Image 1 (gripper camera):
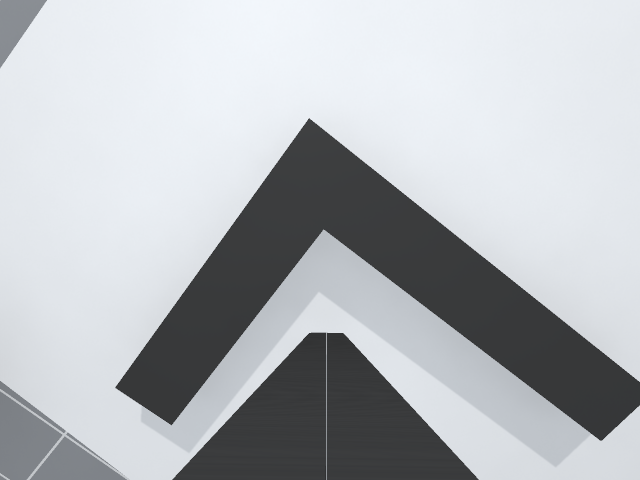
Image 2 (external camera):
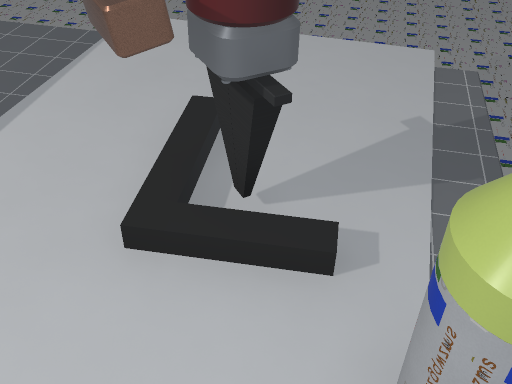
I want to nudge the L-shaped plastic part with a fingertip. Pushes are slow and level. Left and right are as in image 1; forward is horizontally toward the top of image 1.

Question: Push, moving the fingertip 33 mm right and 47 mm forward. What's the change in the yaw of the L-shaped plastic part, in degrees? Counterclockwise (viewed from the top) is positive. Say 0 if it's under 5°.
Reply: 0
